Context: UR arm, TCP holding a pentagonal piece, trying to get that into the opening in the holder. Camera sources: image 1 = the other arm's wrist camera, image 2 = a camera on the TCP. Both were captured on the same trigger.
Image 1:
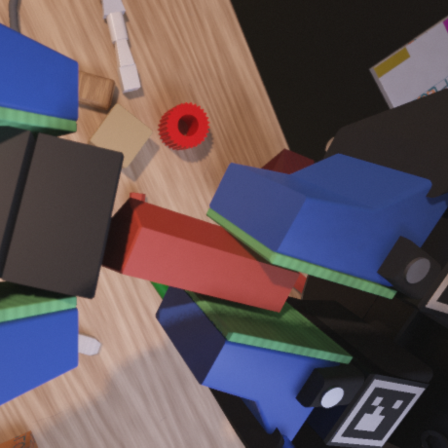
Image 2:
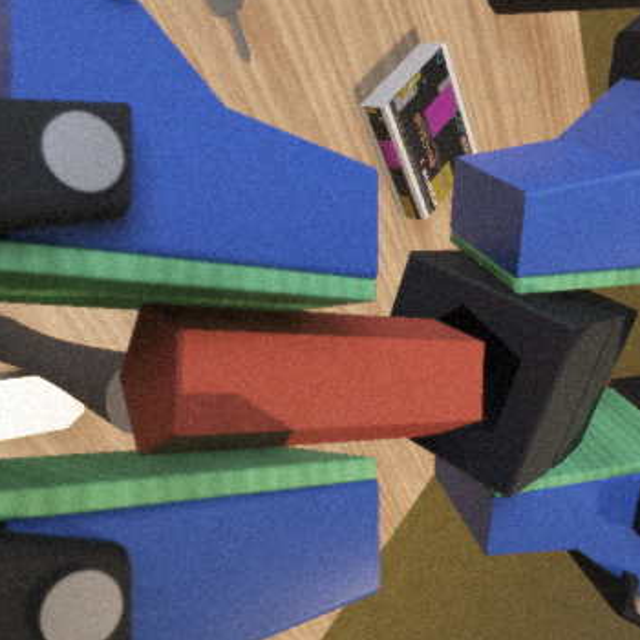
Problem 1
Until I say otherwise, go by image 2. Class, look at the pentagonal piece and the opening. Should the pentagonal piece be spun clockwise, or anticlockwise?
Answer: clockwise
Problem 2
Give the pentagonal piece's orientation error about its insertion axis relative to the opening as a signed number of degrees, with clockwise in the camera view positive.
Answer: -25°
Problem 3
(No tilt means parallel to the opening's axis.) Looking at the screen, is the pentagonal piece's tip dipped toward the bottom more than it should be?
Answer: Yes
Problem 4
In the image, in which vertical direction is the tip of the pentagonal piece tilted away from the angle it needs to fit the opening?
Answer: Down
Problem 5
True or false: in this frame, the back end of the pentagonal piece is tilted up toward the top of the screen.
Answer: True
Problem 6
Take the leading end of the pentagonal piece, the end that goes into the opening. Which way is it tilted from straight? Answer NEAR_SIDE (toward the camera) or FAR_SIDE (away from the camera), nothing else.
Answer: NEAR_SIDE
